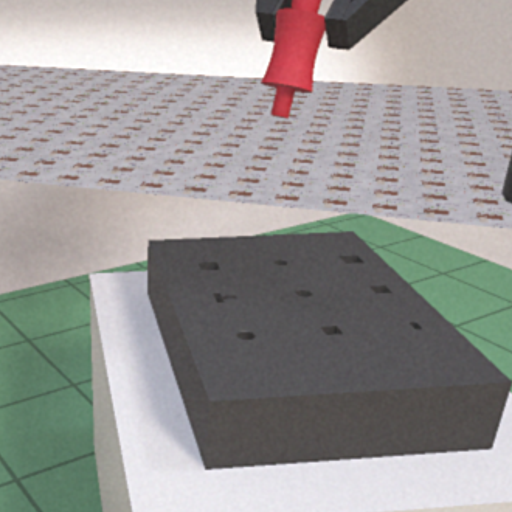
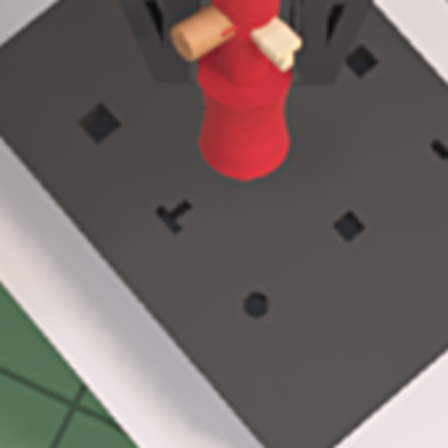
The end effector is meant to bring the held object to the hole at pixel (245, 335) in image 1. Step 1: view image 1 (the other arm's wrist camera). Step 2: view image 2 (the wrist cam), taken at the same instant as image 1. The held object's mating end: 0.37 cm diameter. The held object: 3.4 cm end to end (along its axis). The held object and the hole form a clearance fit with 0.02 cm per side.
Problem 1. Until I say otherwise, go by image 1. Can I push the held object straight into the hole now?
Not yet. Swing the held object's tail end 8.1 degrees left and 16.0 degrees to the near side, pivoting on its tip. Shift the held object 2.6 mm left and 9.0 mm to the near side. Then slide it straight in.
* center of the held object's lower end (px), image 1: [279, 116]
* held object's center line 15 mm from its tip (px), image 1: [298, 35]
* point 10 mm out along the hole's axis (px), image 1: [249, 293]
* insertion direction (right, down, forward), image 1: [0.00, 0.86, 0.51]
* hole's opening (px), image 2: [255, 304]
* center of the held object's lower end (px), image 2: [243, 168]
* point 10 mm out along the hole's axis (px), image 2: [255, 294]
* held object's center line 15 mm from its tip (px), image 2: [244, 88]
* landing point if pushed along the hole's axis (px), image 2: [248, 246]
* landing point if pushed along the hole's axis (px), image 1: [259, 317]
